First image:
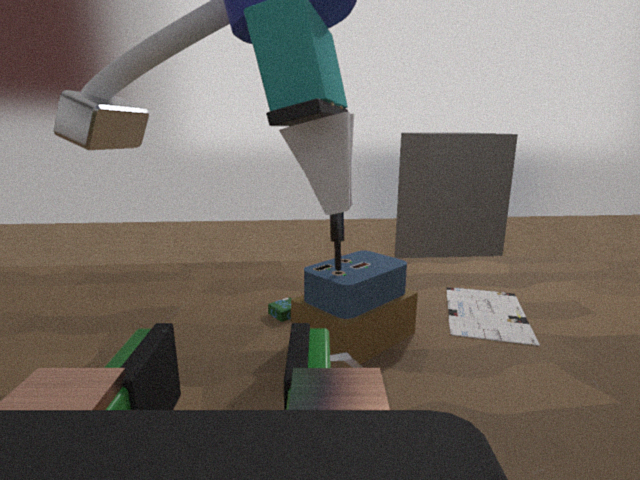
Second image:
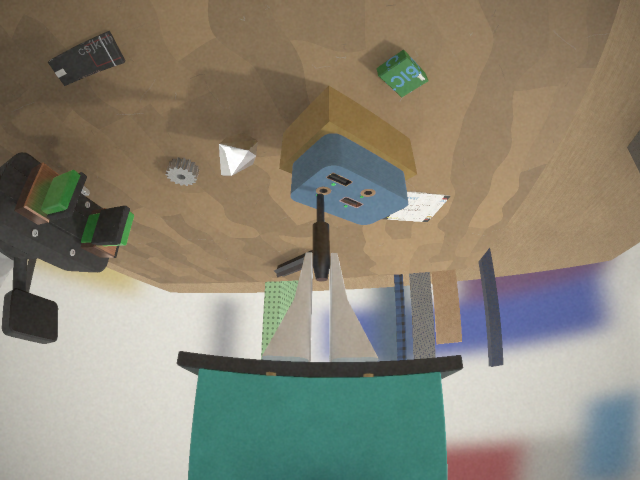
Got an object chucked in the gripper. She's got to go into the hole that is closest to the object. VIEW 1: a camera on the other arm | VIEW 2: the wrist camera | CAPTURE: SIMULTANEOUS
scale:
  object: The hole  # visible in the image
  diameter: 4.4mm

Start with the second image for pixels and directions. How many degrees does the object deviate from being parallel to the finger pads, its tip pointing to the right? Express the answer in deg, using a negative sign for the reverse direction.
-2
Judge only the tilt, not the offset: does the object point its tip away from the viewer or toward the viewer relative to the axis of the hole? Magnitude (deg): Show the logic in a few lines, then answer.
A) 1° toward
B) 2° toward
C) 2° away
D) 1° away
Tip at (320, 194)
30 mm back along its center line: (321, 248)
If it were straight, that would be at (319, 249)
The difference has a component of 1.0 px toward the viewer
At about 0.75 px/mm, that's 1.0 / 0.75 = 1.3 mm
Its rear end leans asin(1.3 / 30) = 2° that way, so its tip points away from the viewer
So: C
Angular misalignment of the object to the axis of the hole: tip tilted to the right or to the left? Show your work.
Tip at (320, 194)
30 mm back along its center line: (321, 248)
If it were straight, that would be at (319, 249)
The difference has a component of 1.8 px to the right
At about 2.12 px/mm, that's 1.8 / 2.12 = 0.8 mm
Its rear end leans asin(0.8 / 30) = 2° that way, so its tip points to the left
So: Left
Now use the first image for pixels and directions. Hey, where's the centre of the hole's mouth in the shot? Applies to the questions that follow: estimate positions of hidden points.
(338, 273)
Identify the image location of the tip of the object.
(338, 270)
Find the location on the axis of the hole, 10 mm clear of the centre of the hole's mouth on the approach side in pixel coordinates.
(338, 257)
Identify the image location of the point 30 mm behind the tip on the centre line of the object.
(336, 220)
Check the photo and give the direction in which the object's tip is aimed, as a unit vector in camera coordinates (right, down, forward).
[0.04, 0.97, 0.23]
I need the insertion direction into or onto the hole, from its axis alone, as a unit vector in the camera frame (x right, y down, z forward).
[0.00, 0.96, 0.27]
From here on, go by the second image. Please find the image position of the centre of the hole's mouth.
(323, 190)
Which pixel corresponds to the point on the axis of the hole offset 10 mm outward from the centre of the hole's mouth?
(323, 207)
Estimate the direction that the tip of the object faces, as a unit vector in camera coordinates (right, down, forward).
[-0.01, -0.91, 0.42]
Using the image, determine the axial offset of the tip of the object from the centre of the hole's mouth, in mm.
2.5 mm
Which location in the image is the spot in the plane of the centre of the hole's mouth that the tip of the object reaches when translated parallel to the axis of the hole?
(320, 190)
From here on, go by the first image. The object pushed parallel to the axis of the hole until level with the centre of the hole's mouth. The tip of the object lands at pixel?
(338, 274)
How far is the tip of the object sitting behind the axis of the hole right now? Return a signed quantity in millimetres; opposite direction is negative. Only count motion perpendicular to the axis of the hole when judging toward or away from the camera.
-1.7
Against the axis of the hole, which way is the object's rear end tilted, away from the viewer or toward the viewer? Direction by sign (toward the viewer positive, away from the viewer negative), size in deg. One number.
-2
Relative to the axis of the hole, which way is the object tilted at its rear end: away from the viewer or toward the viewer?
Away
